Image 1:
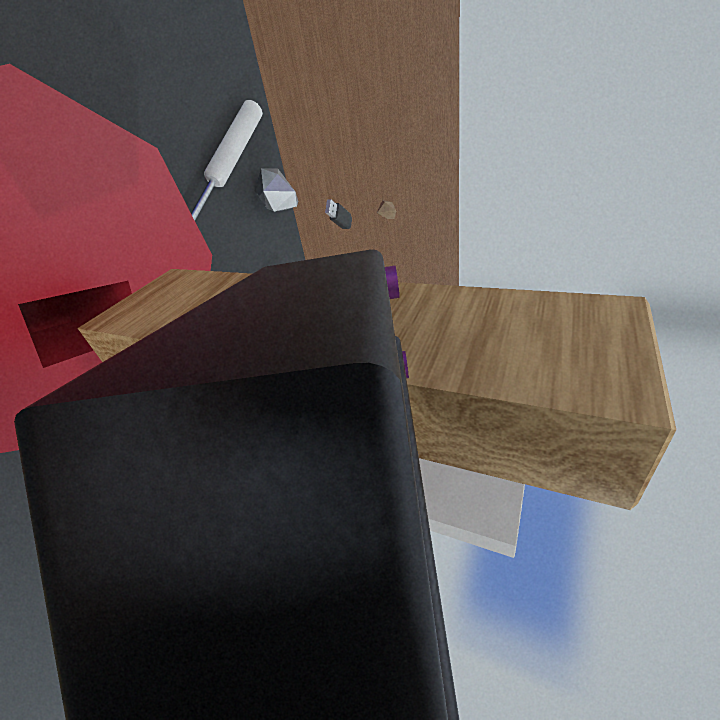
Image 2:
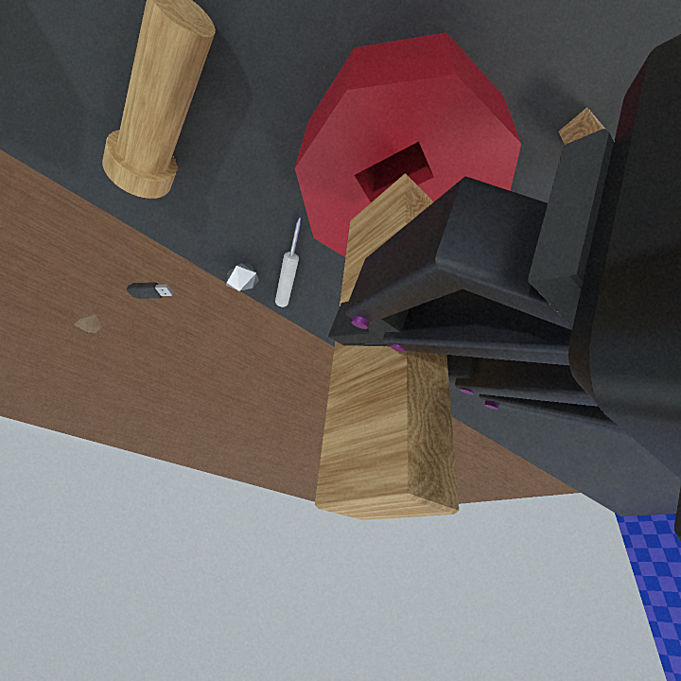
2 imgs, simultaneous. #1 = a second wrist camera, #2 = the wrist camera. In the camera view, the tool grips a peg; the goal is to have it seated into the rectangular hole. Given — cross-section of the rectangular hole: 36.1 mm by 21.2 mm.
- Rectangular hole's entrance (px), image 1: (89, 320)
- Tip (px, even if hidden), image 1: (144, 323)
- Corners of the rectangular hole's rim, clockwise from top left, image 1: (18, 304), (128, 280), (142, 333), (43, 368)
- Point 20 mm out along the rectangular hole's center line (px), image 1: (126, 326)
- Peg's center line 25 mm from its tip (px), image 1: (200, 331)
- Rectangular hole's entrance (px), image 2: (393, 176)
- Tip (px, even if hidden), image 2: (390, 210)
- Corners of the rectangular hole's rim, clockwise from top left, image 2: (354, 175), (418, 141), (434, 177), (372, 205)
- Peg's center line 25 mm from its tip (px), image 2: (389, 245)
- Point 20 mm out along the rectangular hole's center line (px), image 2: (393, 199)
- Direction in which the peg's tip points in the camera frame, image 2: [0.09, -0.82, 0.56]
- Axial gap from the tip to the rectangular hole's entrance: 27 mm
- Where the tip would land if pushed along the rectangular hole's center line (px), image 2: (391, 179)
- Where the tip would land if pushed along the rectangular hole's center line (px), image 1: (93, 316)
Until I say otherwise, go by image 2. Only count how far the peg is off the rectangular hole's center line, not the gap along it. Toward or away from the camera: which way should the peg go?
Toward the camera
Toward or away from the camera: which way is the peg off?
Away from the camera
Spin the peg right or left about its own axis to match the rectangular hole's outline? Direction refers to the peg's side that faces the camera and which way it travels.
Right
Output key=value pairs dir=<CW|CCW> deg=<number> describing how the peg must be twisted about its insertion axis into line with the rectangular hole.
dir=CW deg=16.8
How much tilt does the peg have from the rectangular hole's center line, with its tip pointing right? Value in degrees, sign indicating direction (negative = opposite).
+0.6
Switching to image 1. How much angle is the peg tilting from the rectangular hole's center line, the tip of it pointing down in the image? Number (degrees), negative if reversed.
+0.1
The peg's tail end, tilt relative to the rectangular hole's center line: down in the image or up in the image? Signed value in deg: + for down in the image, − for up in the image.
-0.1
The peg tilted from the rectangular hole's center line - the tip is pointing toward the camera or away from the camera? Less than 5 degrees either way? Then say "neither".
neither
